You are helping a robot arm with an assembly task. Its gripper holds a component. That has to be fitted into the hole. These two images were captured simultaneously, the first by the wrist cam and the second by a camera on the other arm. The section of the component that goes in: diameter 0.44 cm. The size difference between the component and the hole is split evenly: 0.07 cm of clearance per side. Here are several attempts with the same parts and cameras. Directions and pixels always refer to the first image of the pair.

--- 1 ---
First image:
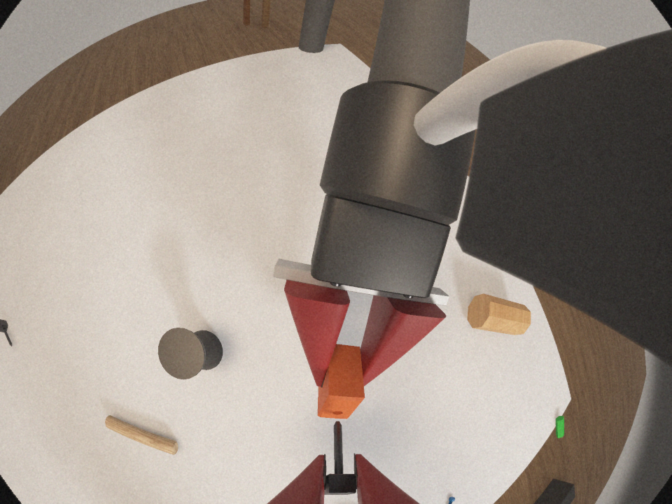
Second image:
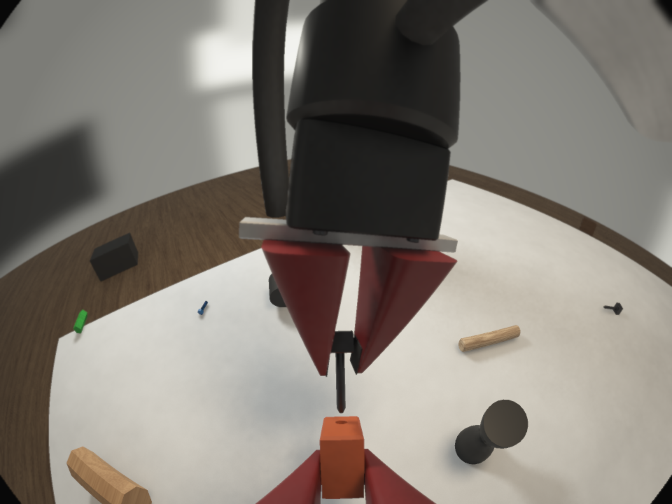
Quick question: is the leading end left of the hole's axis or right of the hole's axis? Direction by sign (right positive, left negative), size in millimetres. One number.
0.0
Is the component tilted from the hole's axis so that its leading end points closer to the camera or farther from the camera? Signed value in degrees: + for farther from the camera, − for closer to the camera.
0
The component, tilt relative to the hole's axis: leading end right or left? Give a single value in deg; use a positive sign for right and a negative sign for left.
0
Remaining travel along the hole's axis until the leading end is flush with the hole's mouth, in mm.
5.2 mm

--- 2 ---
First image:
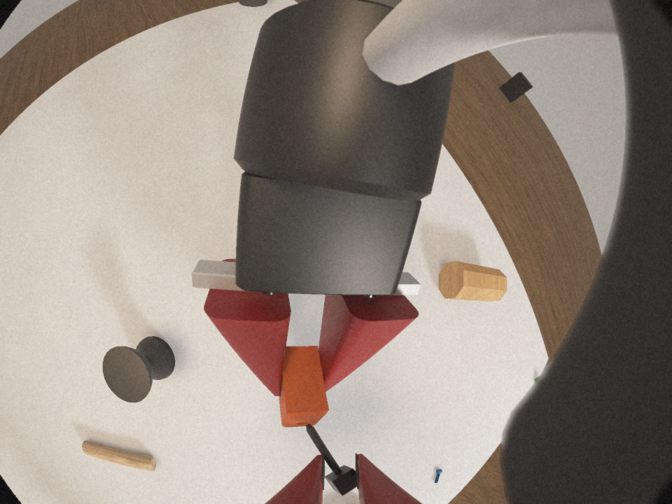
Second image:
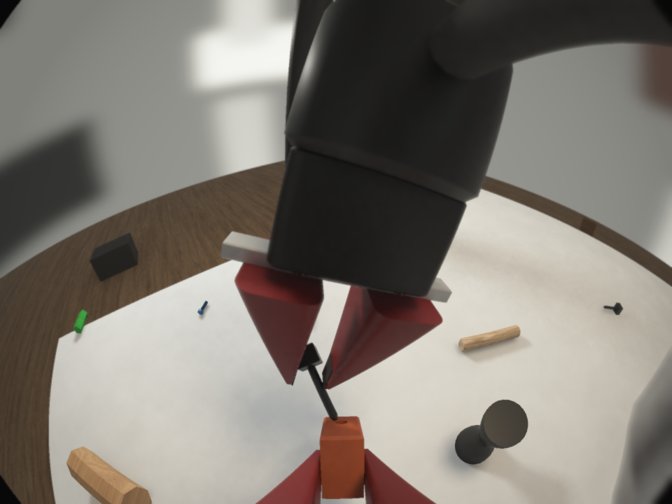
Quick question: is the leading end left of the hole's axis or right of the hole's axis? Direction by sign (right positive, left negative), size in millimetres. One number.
2.5
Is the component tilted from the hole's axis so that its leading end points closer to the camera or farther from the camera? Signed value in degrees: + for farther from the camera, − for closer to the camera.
-19
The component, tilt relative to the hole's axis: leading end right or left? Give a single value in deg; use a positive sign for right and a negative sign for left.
-21
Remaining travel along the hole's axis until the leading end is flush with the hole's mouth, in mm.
0.6 mm

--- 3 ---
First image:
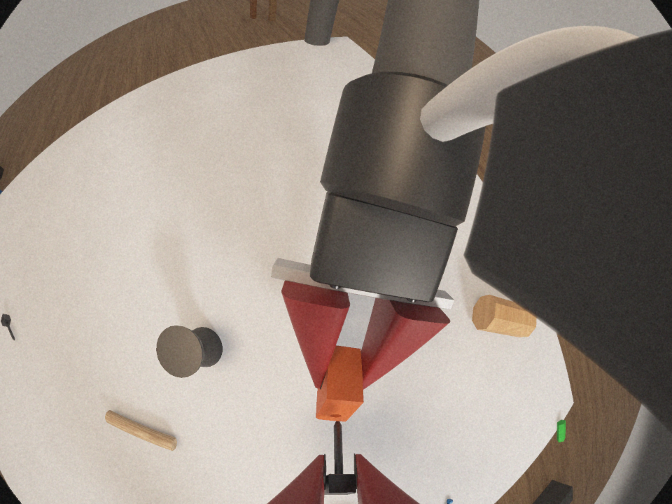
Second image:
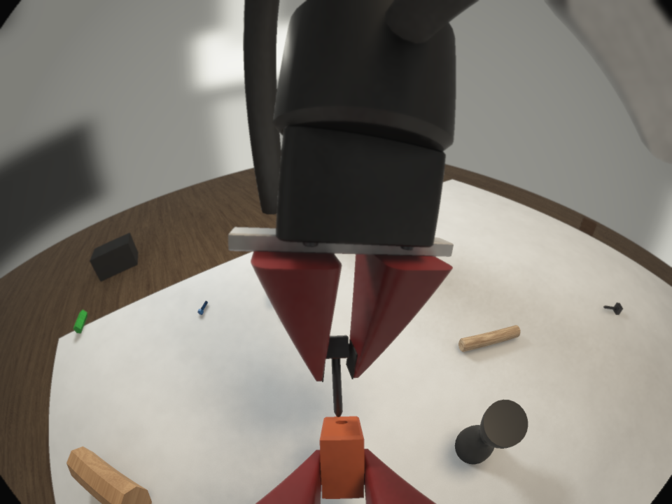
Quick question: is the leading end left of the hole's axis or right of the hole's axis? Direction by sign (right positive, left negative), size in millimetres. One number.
1.0
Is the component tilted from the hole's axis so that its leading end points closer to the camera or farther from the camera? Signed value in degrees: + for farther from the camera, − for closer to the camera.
1
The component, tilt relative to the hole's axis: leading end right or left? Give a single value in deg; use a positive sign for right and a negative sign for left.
-2
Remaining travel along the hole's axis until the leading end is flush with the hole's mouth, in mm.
2.8 mm

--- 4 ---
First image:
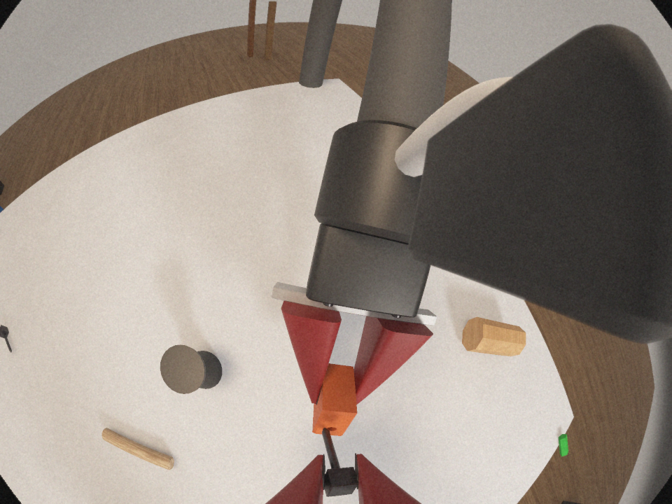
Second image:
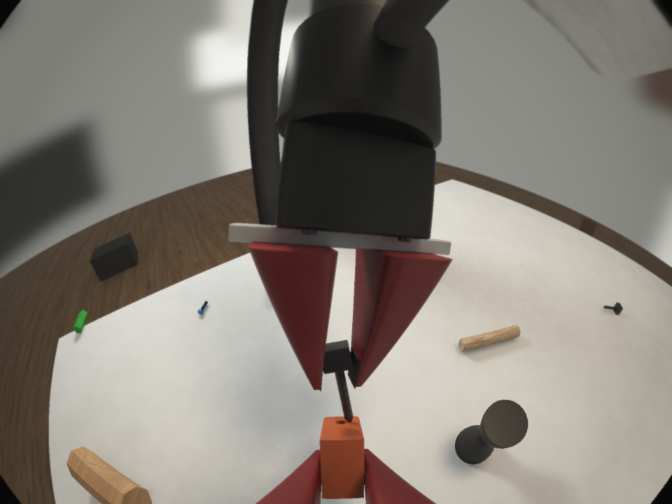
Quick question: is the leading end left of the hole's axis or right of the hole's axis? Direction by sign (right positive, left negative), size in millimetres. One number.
-3.8
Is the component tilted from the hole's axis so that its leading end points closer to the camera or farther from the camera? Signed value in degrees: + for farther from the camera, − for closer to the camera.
13
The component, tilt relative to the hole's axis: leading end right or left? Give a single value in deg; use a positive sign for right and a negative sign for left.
-12
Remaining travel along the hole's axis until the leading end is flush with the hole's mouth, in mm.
0.4 mm
